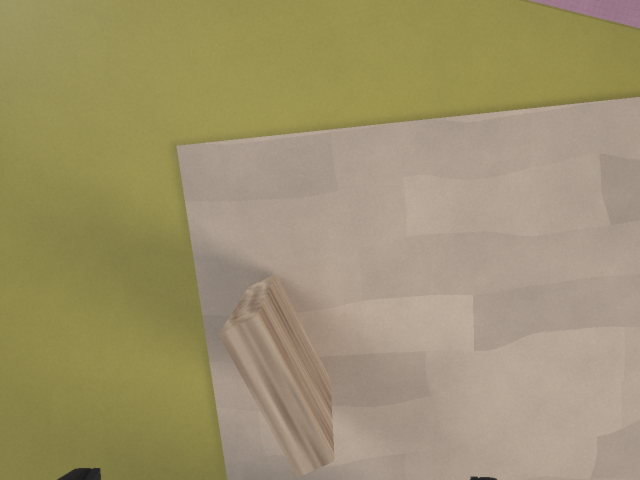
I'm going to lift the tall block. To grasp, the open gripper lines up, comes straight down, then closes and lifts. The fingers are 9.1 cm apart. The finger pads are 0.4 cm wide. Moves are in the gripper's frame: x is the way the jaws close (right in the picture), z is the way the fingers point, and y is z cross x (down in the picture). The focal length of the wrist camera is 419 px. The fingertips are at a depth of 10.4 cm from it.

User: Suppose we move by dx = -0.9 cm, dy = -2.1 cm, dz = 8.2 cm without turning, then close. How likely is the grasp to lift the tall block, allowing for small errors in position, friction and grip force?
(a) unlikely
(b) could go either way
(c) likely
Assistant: b

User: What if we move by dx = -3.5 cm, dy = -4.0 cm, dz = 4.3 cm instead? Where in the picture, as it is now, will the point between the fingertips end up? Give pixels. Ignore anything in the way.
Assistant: [193, 276]
